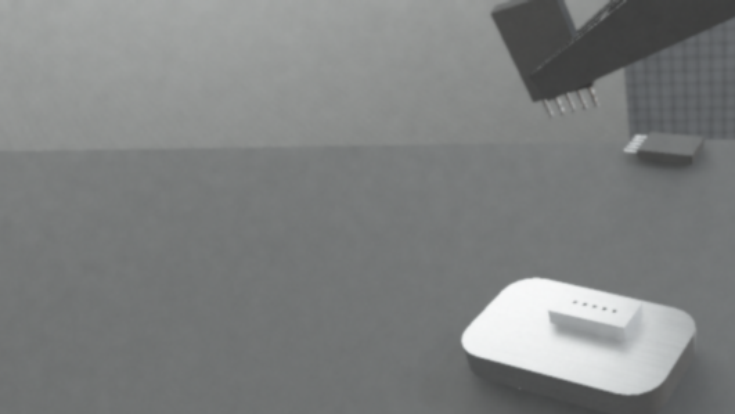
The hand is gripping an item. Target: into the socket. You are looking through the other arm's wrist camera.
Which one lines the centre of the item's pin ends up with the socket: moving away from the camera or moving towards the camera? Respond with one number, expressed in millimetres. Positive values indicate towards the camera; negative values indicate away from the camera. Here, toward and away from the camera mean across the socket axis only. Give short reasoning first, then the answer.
Tip at (573, 111), socket at (594, 306)
Gap along the axis ≈ 58.7 mm
Pushed straight in, it lands at (595, 283)
Its miss has a component of 22.7 px away from the camera
Scale that way ≈ 1.8 px/mm
Offset = 22.7 / 1.8 = 12.6 mm
=> 12.6
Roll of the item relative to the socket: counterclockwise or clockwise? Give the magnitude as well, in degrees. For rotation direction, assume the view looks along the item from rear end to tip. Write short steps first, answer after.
Across its tip, its midline runs from (549, 117) to (598, 105)
Matched to the socket, that would run from (551, 114) to (596, 108)
So it's rolled about 14° counterclockwise
=> 14° counterclockwise
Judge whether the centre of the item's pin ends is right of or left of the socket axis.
Right
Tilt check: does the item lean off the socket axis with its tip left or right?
Right
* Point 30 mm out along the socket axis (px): (583, 223)
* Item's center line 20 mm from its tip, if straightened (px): (564, 38)
